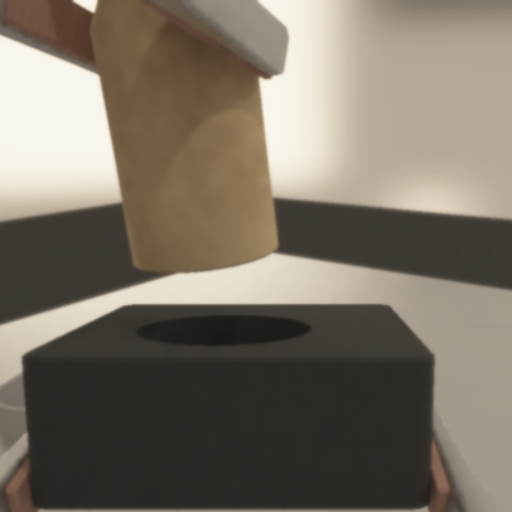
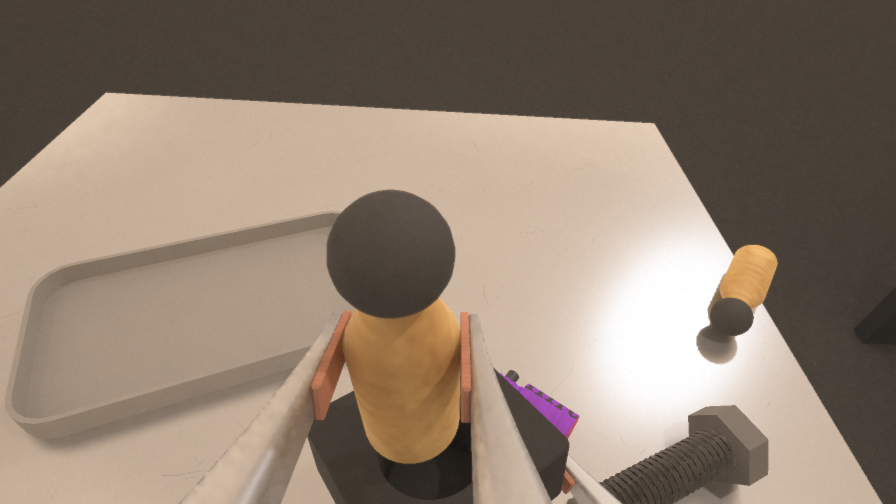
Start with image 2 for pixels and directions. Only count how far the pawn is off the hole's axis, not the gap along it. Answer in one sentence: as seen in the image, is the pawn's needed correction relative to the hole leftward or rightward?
Its needed correction is rightward.
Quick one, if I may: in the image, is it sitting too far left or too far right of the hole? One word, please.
left
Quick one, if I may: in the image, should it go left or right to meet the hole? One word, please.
right
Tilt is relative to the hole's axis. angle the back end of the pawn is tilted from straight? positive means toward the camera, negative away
+11°
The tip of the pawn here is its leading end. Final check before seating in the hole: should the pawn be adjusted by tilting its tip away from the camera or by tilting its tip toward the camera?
It should be adjusted by tilting its tip 11° toward the camera.
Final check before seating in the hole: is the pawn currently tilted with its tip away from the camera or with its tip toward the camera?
It is tilted with its tip 11° away from the camera.
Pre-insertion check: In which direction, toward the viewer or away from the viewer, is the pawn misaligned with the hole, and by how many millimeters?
Away from the viewer, 1.4 mm
